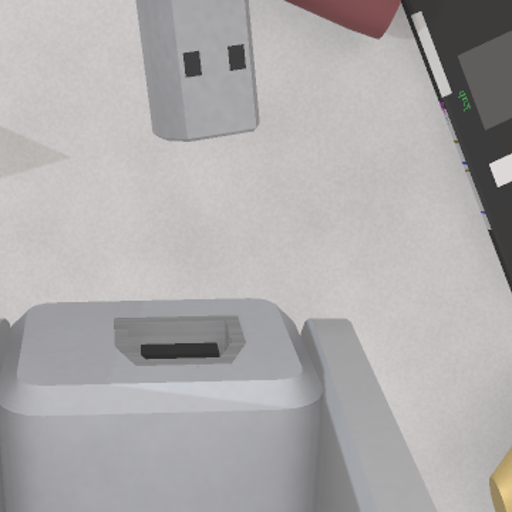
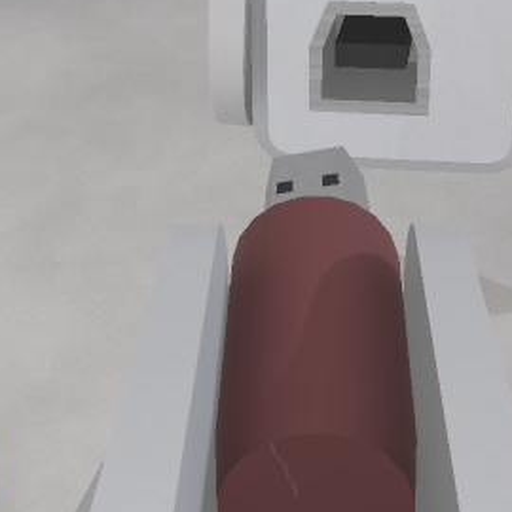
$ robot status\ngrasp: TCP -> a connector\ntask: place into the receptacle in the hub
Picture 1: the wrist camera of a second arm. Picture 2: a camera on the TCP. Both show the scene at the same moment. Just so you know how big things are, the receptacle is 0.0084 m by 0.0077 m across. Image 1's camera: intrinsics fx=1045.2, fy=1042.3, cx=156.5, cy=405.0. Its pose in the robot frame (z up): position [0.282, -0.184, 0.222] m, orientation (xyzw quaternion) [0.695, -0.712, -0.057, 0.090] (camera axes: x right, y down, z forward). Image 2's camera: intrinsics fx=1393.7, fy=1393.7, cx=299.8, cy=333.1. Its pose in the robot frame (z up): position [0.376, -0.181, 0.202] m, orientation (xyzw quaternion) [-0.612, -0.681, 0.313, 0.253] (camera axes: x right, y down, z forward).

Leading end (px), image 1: [210, 132]
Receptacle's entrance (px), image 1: [179, 339]
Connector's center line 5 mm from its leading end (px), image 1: [203, 68]
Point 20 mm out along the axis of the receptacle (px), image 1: [180, 90]
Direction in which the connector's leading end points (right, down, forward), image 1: [0.13, 0.92, 0.36]
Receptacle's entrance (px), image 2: [369, 58]
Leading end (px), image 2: [316, 190]
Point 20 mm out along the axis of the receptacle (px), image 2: [347, 136]
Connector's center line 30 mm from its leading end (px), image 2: [316, 414]
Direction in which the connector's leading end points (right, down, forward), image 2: [0.01, -0.55, 0.83]
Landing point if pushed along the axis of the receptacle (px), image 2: [336, 126]
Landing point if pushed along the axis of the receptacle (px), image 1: [207, 310]
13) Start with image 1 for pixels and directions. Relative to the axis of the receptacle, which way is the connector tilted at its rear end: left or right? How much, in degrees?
Left, 7°
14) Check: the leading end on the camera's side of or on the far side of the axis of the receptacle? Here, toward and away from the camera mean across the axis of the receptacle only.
Far side
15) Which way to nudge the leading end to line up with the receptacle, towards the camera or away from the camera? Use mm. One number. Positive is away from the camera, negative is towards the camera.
-6.6
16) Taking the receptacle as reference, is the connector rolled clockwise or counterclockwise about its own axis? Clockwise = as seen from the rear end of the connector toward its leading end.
Counterclockwise
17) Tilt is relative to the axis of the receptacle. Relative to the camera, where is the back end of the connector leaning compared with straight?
Away from the camera
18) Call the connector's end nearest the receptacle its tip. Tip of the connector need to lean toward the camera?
No
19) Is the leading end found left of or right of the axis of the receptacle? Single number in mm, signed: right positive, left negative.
2.3
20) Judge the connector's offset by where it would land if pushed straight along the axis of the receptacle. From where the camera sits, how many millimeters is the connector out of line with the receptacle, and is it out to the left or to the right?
2.3 mm, to the right
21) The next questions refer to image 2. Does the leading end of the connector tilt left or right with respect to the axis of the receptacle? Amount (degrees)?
Left, 8°
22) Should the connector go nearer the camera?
Yes
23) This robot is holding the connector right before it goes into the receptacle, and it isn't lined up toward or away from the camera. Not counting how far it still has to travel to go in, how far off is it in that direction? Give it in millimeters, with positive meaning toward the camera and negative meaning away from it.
-6.9 mm
